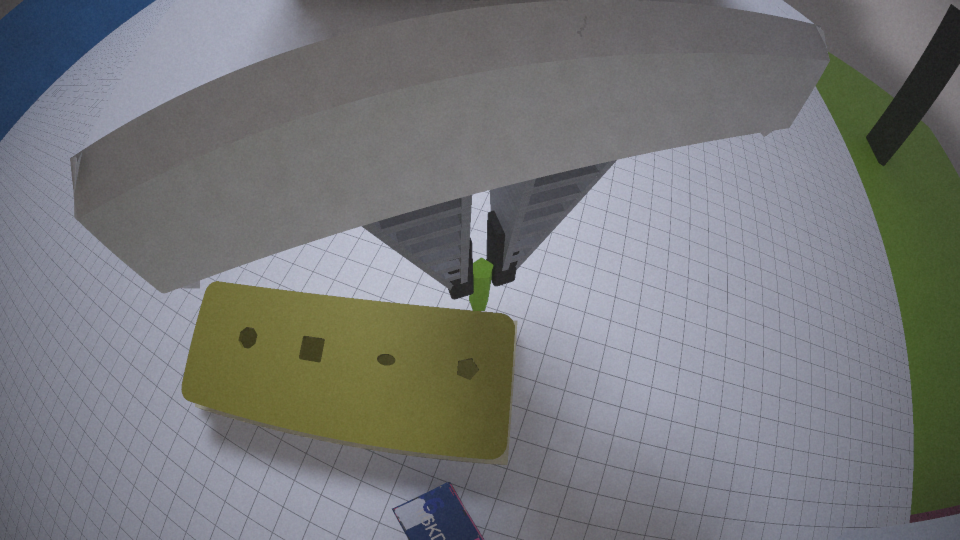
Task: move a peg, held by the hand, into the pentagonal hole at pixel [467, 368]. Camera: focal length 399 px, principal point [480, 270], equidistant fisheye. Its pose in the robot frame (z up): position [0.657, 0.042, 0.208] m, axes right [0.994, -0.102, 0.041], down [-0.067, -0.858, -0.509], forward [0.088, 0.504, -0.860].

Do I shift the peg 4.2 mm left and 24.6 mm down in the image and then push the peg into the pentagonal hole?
No. Turn the peg 24° clockwise, as seen from its rear end. Then make that move, and push it straight in.
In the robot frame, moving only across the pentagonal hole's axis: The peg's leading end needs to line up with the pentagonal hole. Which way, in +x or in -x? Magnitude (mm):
-x, 6.5 mm
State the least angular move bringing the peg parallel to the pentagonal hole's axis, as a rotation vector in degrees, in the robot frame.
[0, 0, 0]
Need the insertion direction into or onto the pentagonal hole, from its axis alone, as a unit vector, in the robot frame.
[0.02, 0.11, -0.99]
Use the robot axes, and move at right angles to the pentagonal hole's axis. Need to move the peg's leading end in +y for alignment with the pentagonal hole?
no
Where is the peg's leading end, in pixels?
[478, 303]
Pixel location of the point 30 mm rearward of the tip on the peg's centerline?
[481, 272]
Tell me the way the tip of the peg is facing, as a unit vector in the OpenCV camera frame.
[-0.03, 0.41, 0.91]
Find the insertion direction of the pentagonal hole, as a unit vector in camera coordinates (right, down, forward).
[-0.03, 0.41, 0.91]
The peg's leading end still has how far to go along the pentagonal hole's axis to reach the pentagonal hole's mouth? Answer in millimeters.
Can't tell exactly when looking along the axis: probably 0 to 15 mm. A look from the side would settle it.
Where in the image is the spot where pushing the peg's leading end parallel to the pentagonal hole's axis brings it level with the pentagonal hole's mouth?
[478, 307]
